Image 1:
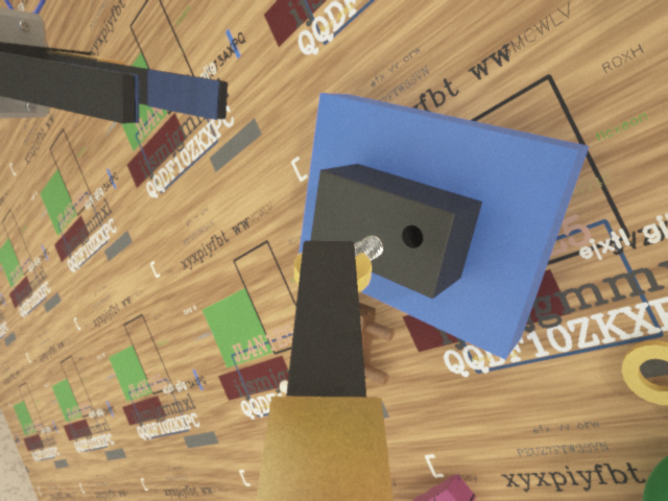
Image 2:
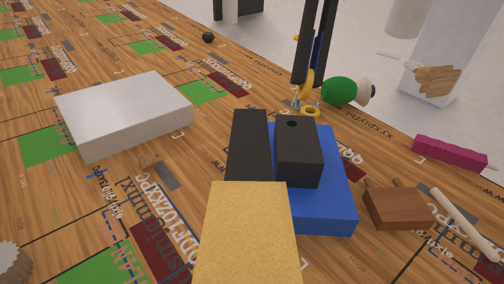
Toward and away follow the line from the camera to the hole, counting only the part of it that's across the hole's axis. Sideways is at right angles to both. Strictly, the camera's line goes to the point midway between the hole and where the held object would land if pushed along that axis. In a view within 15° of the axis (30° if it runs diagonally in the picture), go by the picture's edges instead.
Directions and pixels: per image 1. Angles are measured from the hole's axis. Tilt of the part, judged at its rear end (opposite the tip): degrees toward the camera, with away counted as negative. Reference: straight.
-11°
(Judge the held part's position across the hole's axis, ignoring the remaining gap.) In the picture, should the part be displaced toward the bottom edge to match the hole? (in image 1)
Yes
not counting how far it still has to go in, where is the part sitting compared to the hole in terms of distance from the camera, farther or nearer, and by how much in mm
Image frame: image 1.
farther, 3 mm
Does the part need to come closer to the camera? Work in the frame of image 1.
Yes.
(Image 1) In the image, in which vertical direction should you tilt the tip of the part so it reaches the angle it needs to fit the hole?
Down
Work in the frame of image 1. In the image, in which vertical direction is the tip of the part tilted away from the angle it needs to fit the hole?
Up
